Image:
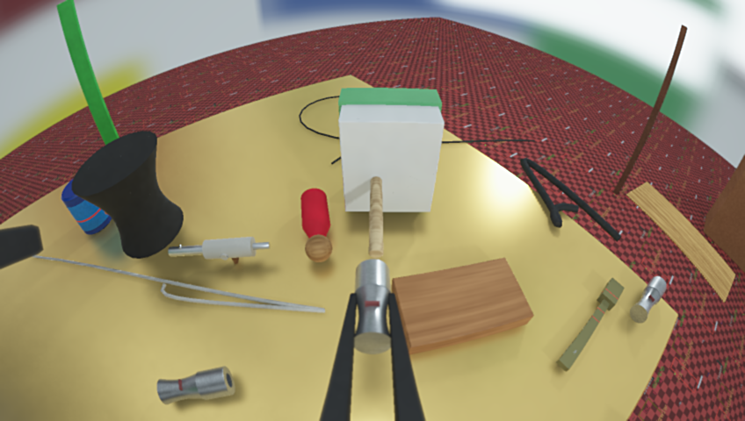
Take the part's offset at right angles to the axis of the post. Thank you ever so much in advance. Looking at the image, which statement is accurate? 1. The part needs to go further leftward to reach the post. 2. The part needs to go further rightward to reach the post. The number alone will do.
2
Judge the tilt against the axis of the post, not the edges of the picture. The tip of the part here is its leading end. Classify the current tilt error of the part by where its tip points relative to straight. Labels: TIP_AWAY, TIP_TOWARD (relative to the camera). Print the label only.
TIP_AWAY
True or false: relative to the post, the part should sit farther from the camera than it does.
True
